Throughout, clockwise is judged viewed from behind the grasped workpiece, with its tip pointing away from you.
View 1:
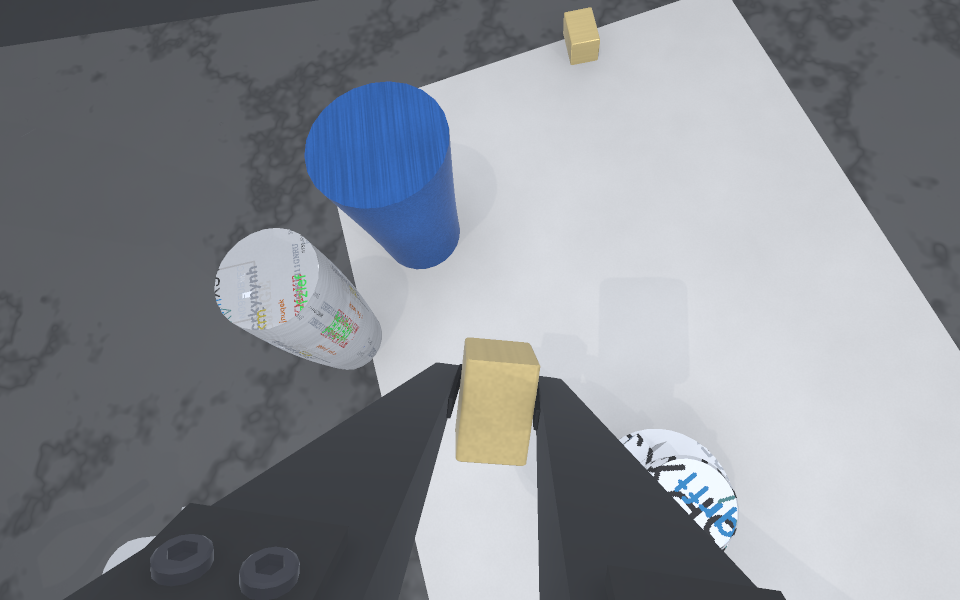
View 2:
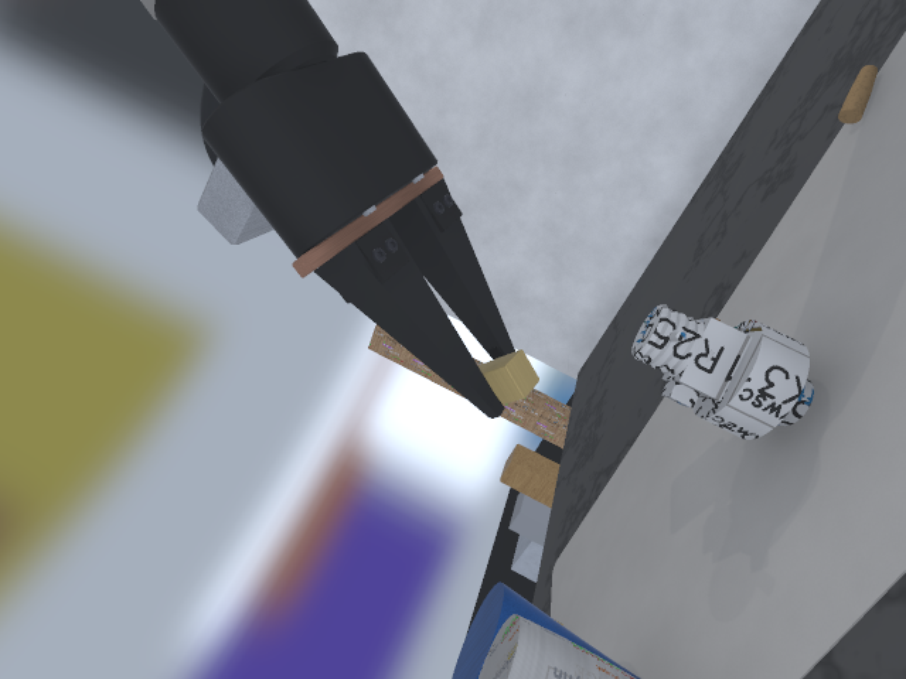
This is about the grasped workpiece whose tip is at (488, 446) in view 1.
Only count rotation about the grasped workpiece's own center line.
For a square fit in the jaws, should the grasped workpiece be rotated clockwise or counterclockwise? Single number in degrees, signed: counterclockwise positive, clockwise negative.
-7.5
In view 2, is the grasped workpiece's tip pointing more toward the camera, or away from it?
toward
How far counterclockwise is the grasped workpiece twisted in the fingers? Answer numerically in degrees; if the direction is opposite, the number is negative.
7.5
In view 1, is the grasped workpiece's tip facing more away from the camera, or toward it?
away
